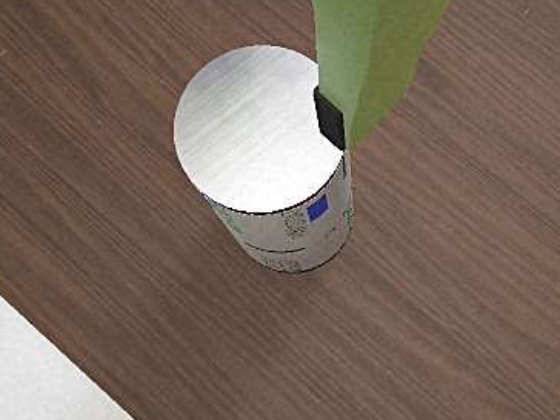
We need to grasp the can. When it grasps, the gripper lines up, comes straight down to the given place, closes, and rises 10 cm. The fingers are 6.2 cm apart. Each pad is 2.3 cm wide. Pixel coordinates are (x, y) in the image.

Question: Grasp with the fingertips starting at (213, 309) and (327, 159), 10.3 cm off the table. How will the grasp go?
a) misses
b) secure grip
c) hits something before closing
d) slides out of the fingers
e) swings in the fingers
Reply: c
